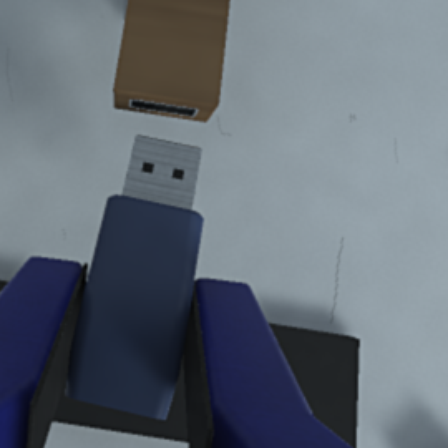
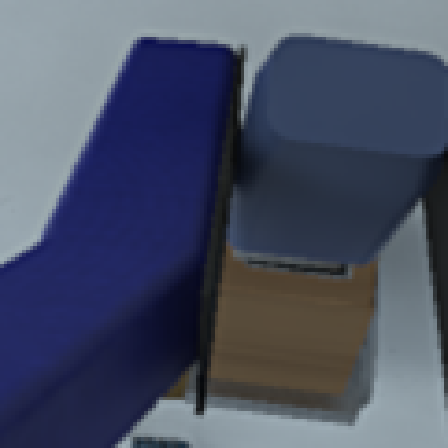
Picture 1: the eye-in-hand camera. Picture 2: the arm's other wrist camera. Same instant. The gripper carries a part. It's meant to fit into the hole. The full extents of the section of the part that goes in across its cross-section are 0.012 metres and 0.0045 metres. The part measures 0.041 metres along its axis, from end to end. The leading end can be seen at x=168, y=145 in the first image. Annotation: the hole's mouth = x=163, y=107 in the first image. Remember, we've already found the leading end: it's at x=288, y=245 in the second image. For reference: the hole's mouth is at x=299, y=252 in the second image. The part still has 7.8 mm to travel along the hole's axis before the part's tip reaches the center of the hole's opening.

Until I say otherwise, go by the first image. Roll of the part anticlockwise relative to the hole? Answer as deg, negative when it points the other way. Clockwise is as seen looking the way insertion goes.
3
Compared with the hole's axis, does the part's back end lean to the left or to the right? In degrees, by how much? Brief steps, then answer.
Leading end at x=168, y=145
30 mm back along its center line: x=132, y=322
If it were straight, that would be at x=144, y=322
The difference has a component of 12.2 px to the left
At about 6.29 px/mm, that's 12.2 / 6.29 = 1.9 mm
Its back end leans asin(1.9 / 30) = 4° that way, so its leading end points to the right
So: Left, 4°
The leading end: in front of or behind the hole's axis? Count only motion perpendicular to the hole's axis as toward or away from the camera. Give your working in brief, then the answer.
The first image: leading end at x=168, y=145, hole at x=163, y=107
The second image: leading end at x=288, y=245, hole at x=299, y=252
Let g be the gap along the axis, d the offset away from the first image's camera, and s the offset to the right in the first image
s ≈ 1.9 mm
In the first image it looks 6.6 mm out along the axis: 0.96 g + 0.29 d = 6.6
In the second image it looks 0.5 mm out along the axis: 0.44 g + 0.89 d - 0.13 s = 0.5
Solving: g = 7.8 mm, d = -3.0 mm
So: In front
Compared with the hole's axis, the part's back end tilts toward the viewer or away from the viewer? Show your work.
If it were straight, the part would be seen about 77° from end-on
It's seen about 68° from end-on
Its back end leans 77 - 68 = 9° toward the viewer, so its leading end points away from the viewer
So: Toward
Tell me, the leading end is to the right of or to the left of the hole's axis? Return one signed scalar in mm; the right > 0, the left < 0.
1.9
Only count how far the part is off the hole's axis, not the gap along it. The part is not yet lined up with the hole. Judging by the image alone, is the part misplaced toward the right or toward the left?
Toward the right
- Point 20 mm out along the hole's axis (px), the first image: x=148, y=213
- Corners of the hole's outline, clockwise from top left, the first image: x=131, y=99, x=196, y=109, x=192, y=116, x=131, y=106
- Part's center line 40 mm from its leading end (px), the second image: x=358, y=101
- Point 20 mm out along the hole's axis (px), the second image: x=317, y=169
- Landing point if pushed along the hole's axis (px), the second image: x=282, y=274
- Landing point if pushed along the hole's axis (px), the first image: x=173, y=104
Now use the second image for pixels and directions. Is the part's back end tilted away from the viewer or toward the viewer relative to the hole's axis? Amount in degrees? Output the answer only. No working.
Toward, 9°
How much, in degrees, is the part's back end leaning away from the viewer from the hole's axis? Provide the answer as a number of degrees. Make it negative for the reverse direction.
-9
